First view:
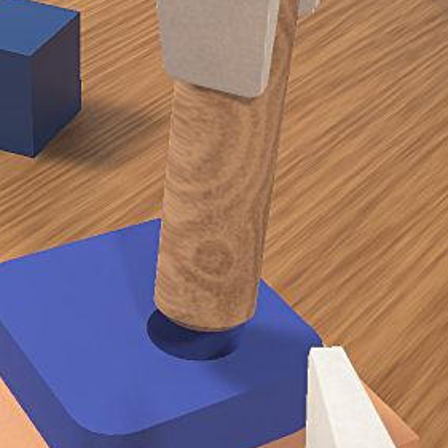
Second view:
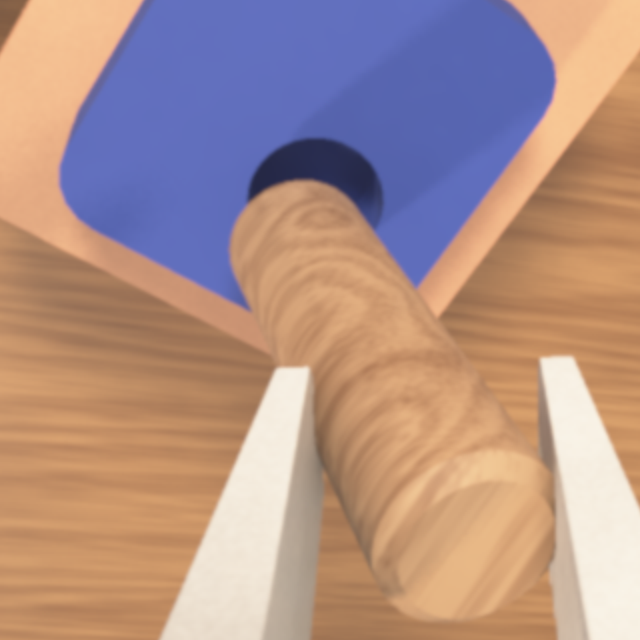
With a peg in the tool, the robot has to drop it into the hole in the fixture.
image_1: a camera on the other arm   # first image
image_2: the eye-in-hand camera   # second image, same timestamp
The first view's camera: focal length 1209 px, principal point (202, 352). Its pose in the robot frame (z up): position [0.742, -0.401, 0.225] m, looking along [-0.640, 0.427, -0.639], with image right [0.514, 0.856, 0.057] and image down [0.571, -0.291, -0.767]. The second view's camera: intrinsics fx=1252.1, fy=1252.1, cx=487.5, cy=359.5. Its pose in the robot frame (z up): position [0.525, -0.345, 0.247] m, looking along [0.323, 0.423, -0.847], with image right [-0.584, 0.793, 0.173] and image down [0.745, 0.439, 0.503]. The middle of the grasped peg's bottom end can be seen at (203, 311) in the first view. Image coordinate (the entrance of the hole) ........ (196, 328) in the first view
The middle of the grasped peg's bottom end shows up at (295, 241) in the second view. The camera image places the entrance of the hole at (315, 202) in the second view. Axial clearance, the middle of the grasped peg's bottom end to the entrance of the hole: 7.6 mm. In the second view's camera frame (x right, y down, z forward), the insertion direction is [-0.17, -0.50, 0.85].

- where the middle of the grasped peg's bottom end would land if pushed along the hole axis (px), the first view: (201, 342)
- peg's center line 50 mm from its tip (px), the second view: (396, 412)
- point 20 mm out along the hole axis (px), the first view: (202, 246)

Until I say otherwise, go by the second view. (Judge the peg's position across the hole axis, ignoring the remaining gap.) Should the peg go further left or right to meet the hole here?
right
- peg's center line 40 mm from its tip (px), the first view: (227, 114)
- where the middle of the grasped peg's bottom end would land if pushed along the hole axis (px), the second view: (293, 219)
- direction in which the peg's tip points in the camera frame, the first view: [-0.11, 0.87, 0.49]

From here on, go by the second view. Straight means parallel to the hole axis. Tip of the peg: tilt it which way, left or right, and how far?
11° to the right

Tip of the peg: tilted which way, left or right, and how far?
11° to the left

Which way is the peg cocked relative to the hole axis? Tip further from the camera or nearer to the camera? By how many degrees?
further, 1°

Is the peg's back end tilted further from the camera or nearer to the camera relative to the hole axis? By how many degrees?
nearer, 1°

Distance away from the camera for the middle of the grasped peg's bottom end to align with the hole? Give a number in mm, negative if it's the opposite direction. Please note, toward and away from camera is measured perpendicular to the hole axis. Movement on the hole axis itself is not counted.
-2
